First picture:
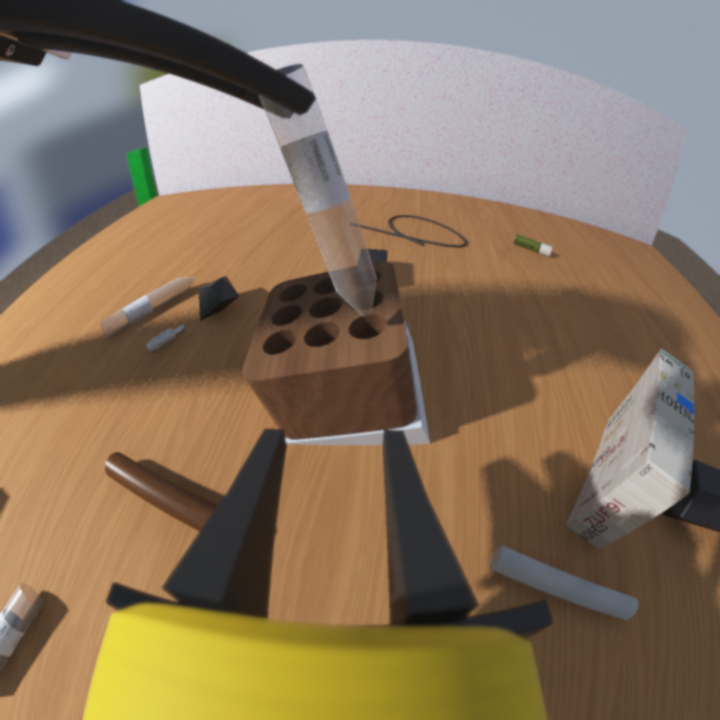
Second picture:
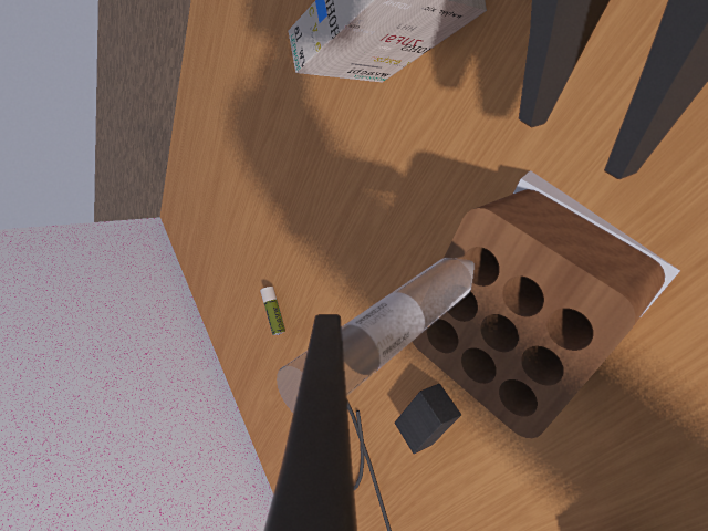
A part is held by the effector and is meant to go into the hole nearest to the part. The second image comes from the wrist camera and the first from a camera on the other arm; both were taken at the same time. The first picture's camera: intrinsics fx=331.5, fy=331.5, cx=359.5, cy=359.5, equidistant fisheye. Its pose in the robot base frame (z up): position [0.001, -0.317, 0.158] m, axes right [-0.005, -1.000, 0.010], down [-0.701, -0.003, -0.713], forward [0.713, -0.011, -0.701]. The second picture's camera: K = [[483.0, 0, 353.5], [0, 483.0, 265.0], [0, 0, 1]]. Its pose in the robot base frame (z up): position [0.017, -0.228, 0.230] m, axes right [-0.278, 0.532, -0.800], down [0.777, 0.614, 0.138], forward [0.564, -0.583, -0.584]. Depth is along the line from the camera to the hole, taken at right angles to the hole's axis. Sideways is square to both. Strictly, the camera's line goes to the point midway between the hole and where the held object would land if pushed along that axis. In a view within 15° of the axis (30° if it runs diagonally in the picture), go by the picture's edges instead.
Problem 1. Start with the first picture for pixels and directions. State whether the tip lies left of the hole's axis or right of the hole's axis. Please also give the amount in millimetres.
Right, 1.1 mm
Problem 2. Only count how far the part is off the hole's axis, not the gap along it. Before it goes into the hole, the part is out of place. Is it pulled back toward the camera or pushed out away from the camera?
Pulled back
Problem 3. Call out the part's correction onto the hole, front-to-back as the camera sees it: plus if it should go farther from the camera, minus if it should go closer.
+3.5 mm
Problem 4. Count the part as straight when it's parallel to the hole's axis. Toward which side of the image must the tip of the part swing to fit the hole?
Left
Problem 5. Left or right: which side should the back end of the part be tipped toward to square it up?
Right
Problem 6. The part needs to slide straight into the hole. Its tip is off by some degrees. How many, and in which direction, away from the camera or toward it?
3 degrees, toward the camera.
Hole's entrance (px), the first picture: (367, 326)
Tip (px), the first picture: (366, 313)
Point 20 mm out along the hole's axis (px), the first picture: (357, 290)
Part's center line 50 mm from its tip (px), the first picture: (328, 206)
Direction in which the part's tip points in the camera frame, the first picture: [0.29, 0.71, 0.64]
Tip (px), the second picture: (469, 264)
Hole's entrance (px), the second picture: (480, 266)
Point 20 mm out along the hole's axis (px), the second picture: (456, 279)
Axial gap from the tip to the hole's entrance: 9.7 mm
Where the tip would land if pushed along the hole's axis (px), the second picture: (480, 258)
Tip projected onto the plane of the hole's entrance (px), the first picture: (370, 330)
